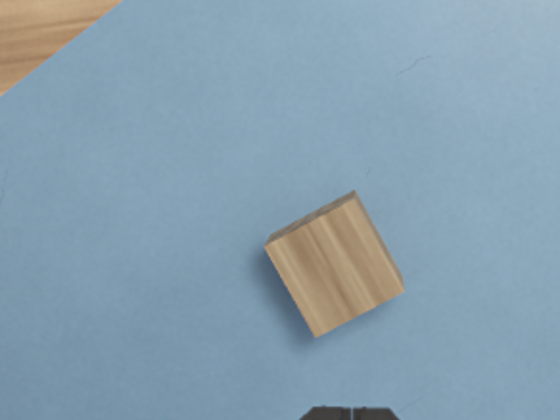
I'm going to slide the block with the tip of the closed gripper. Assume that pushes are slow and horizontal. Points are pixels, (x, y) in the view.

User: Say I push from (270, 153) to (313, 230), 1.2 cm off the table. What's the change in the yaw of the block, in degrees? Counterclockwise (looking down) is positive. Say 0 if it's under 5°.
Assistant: 0

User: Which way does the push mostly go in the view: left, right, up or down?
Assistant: down
